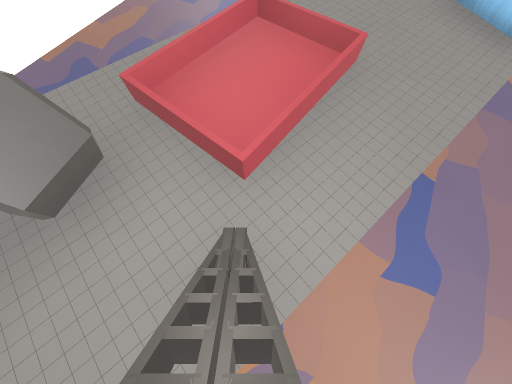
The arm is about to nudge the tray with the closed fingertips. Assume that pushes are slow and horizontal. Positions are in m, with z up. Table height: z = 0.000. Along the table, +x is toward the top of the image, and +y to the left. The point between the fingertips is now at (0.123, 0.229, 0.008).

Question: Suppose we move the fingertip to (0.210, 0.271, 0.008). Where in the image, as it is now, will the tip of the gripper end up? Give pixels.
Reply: (178, 102)

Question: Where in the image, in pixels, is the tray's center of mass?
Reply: (252, 72)

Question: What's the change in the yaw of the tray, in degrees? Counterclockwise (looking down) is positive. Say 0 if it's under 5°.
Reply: -15
